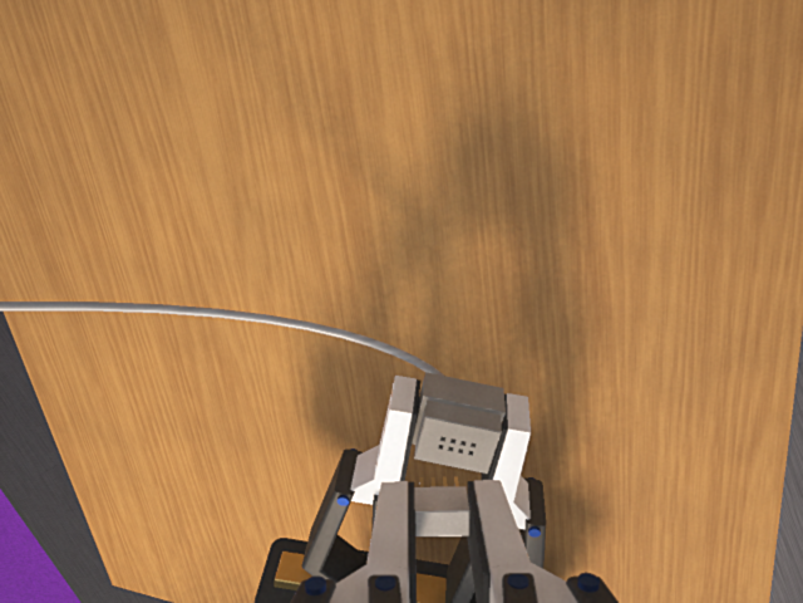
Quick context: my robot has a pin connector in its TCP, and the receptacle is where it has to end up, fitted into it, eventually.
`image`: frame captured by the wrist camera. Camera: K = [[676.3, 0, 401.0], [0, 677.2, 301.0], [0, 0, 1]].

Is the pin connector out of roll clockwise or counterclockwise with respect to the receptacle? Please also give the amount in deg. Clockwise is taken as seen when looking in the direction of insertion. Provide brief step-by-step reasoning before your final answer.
Across its tip, its midline runs from [419, 483] to [457, 483]
Matched to the receptacle, that would run from [420, 480] to [457, 487]
So it's rolled about 12° counterclockwise
Answer: Counterclockwise, 12°
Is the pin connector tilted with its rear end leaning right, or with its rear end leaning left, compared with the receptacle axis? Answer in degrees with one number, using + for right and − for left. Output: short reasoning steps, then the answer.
Tip at [438, 483]
20 mm back along its center line: [442, 521]
If it were straight, that would be at [436, 534]
The difference has a component of 5.4 px right
At about 3.6 px/mm, that's 5.4 / 3.6 = 1.5 mm
Its rear end leans asin(1.5 / 20) = 4° that way, so its tip points left
Answer: 4
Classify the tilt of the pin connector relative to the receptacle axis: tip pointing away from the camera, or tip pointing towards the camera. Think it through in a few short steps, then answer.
If it were straight, the pin connector would be seen about 43° from end-on
It's seen about 30° from end-on
Its rear end leans 43 - 30 = 13° towards the camera, so its tip points away from the camera
Answer: Away
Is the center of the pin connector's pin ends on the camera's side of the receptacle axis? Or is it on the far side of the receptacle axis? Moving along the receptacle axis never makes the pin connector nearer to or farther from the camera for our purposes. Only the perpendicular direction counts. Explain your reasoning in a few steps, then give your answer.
Tip at [438, 483], receptacle at [457, 446]
Gap along the axis ≈ 23.5 mm
Pushed straight in, it lands at [441, 434]
Its miss has a component of 11.2 px towards the camera
Scale that way ≈ 2.33 px/mm
Offset = 11.2 / 2.33 = 4.8 mm
Answer: Camera's side
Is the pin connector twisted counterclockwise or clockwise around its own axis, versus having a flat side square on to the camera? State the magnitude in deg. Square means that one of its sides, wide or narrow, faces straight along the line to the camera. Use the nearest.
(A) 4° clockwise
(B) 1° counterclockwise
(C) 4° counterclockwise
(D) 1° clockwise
A
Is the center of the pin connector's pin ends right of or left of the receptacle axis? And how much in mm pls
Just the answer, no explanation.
Left, 5.5 mm
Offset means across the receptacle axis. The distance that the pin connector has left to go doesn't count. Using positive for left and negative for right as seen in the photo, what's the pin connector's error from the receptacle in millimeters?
+5.5 mm
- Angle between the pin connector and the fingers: 0°
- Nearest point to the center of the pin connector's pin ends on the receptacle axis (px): [456, 496]
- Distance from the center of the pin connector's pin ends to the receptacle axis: 7.3 mm
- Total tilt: 14°
